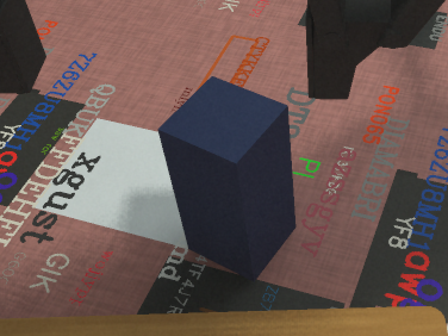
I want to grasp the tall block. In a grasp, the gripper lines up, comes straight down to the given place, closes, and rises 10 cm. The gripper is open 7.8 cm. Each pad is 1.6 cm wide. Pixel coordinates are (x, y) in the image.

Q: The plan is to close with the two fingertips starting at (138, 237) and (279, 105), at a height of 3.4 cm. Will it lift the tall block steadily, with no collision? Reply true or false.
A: true
